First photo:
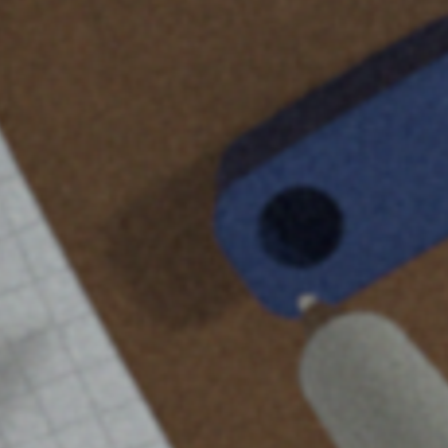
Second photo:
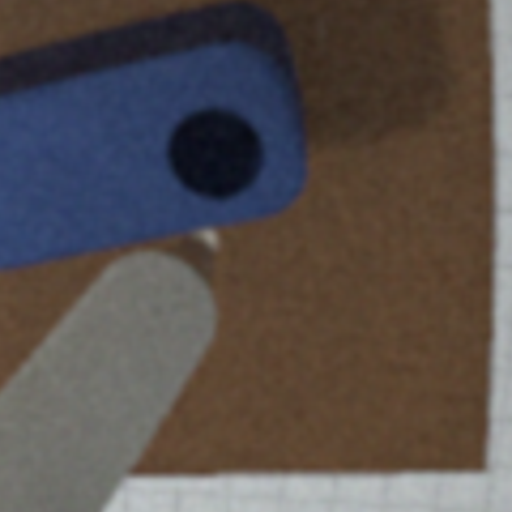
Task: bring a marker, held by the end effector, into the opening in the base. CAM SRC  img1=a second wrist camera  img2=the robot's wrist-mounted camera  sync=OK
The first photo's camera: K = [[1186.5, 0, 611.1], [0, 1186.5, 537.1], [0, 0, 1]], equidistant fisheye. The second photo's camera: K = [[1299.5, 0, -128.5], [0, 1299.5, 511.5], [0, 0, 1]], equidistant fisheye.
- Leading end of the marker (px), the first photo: [305, 300]
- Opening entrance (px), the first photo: [300, 227]
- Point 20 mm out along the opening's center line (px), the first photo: [305, 260]
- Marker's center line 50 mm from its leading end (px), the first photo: [389, 412]
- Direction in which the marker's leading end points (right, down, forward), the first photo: [-0.47, -0.50, 0.73]
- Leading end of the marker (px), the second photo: [210, 234]
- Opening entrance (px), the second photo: [215, 154]
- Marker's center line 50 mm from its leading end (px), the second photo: [117, 362]
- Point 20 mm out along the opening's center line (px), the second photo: [210, 190]
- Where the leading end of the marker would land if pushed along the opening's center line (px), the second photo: [220, 155]
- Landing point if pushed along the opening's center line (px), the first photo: [296, 228]
